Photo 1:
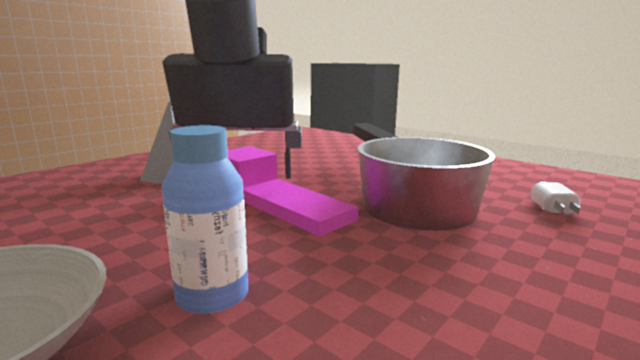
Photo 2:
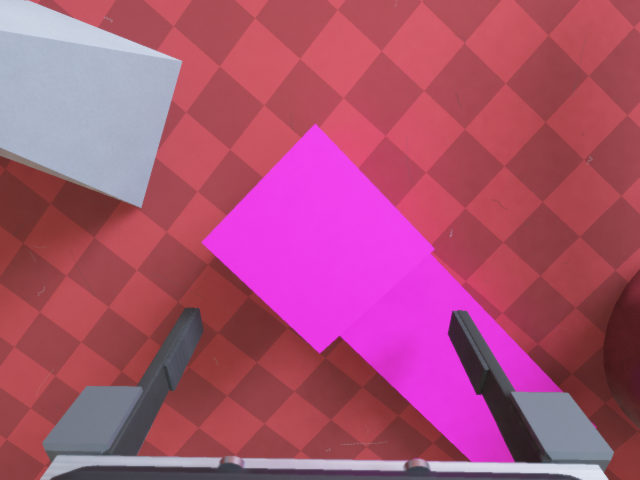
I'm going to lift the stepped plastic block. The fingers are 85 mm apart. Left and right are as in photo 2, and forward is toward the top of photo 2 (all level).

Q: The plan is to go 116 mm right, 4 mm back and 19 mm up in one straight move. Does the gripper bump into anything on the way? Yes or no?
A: Yes
